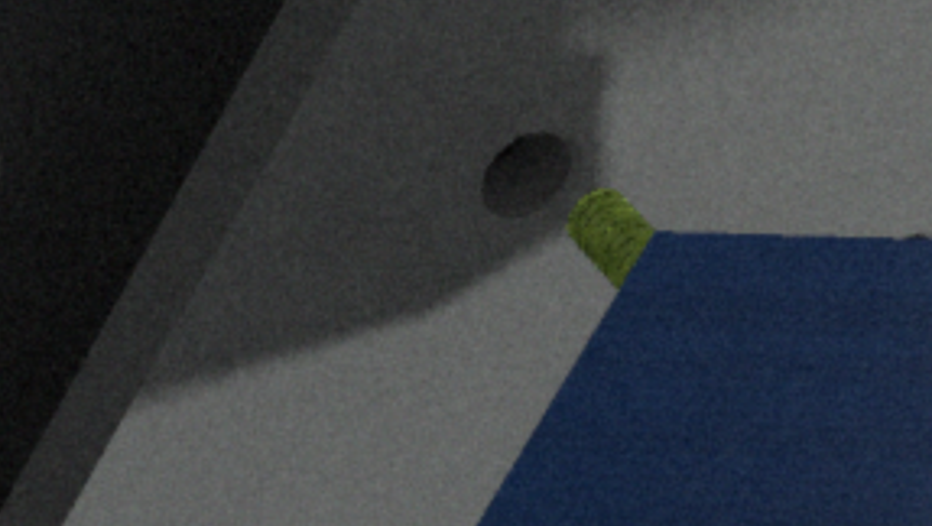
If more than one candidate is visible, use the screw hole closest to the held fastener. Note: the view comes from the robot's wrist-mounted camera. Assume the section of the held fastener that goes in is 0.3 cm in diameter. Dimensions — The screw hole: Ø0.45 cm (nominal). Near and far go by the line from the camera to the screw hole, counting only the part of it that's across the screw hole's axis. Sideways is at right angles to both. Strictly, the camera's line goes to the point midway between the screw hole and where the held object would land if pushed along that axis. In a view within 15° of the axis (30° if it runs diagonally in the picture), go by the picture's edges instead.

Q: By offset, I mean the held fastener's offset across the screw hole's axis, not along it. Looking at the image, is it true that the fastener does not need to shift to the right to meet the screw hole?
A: Yes
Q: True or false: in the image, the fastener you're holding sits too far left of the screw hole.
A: False
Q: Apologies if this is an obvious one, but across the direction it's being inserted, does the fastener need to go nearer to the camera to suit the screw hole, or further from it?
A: nearer
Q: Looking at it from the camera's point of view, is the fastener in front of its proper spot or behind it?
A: behind
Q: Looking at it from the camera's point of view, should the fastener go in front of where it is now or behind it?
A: front
